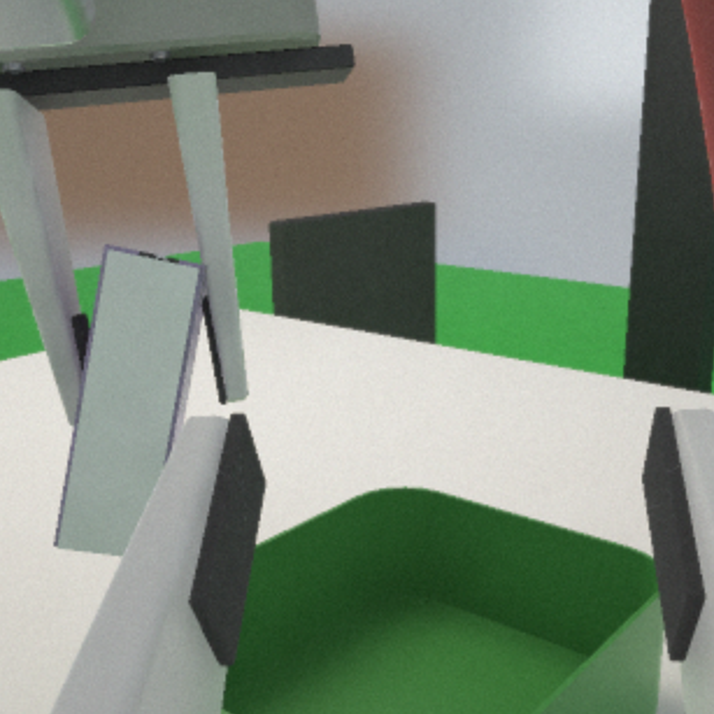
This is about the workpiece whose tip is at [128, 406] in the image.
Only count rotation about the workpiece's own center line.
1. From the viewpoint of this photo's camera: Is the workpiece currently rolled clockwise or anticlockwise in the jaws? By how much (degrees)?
20° clockwise

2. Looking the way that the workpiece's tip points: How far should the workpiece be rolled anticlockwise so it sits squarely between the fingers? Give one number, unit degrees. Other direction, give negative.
-20

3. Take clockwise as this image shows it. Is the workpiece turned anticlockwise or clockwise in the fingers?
Clockwise
